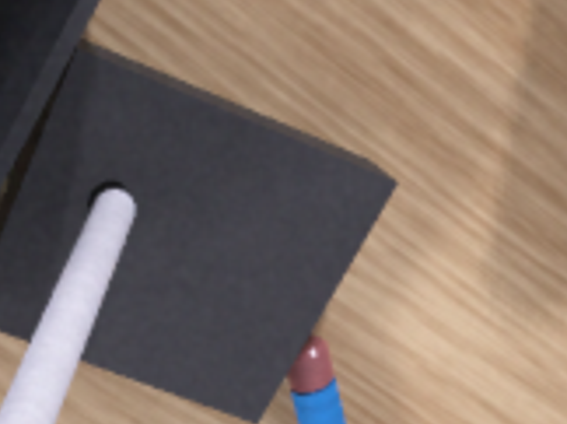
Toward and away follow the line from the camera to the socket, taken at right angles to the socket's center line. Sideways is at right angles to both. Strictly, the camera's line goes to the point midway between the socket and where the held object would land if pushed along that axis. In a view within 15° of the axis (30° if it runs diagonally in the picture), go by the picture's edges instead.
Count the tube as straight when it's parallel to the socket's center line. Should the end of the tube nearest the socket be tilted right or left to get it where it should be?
left
